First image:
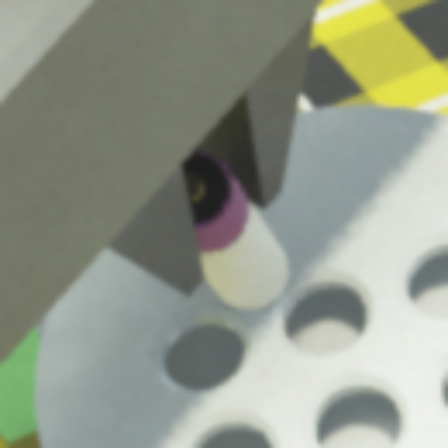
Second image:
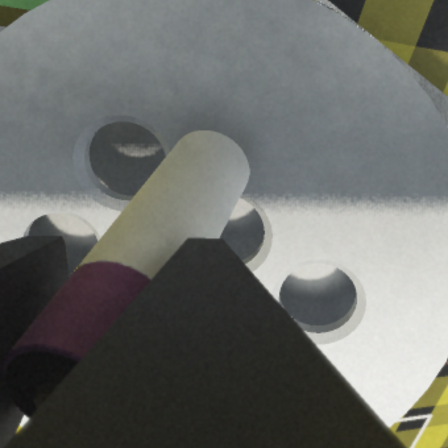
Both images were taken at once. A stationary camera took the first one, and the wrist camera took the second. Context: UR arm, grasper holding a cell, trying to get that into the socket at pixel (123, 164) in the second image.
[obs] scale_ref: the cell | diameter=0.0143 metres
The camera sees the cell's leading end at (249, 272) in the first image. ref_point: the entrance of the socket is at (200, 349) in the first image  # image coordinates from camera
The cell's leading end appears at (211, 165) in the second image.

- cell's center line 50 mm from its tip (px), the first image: (190, 189)
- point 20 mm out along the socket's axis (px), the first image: (171, 292)
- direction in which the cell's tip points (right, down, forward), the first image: [0.41, 0.39, 0.83]
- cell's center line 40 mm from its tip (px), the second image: (105, 328)
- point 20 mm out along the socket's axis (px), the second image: (85, 204)
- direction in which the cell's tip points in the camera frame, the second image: [0.22, -0.46, 0.86]
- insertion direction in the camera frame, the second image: [0.03, -0.27, 0.96]
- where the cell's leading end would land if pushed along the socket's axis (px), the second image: (213, 160)
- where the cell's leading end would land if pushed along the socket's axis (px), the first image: (253, 280)
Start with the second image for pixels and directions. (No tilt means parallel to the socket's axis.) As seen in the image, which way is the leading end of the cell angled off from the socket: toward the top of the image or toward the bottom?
top
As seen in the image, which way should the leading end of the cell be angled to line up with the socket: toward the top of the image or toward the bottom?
bottom
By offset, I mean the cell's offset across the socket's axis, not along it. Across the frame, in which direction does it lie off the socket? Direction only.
right
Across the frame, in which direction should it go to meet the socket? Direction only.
left
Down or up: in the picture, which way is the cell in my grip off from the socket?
up
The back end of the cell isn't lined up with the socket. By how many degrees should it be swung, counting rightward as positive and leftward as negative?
+11°
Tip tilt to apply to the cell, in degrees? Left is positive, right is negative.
+11°
